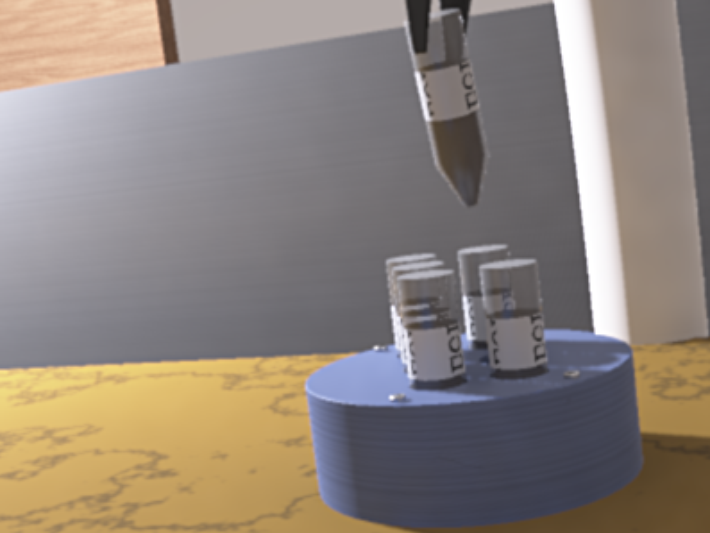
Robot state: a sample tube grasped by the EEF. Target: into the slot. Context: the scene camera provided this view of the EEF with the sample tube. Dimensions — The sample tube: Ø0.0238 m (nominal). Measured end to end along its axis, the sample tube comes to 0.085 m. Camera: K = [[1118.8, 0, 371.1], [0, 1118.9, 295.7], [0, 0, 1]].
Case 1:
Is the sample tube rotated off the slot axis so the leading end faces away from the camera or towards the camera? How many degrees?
away, 11°

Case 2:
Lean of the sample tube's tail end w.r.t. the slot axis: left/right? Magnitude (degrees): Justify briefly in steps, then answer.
Leading end at (472, 206)
50 mm back along its center line: (448, 96)
If it were straight, that would be at (459, 92)
The difference has a component of 10.8 px left
At about 2.31 px/mm, that's 10.8 / 2.31 = 4.7 mm
Its tail end leans asin(4.7 / 50) = 5° that way, so its leading end points right
Answer: left, 5°
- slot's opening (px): (505, 357)
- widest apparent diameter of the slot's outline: 55 px
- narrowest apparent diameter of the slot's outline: 11 px
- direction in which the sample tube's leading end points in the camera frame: [0.23, 0.92, 0.31]
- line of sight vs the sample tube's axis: 75°
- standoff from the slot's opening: 70.0 mm
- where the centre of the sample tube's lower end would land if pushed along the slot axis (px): (489, 359)
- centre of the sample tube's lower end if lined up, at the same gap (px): (489, 204)
